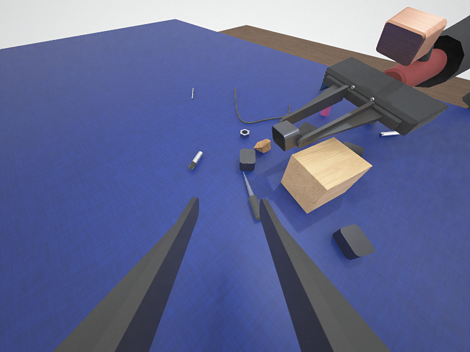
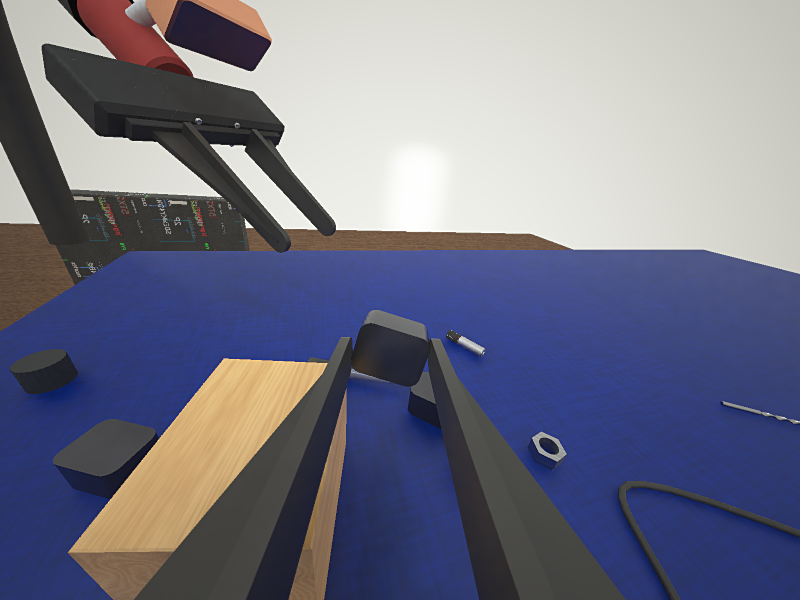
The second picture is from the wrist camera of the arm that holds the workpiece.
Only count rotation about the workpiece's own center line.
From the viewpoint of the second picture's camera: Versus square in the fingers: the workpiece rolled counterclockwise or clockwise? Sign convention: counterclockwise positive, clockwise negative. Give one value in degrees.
-15.6

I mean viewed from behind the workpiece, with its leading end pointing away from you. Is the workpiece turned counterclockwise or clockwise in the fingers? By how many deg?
clockwise, 15.6 degrees

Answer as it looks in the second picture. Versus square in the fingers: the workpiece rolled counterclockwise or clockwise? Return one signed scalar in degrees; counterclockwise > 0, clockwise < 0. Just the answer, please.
-15.6

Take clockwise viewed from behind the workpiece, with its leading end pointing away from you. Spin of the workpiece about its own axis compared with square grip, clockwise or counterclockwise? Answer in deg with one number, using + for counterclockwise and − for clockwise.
-15.6
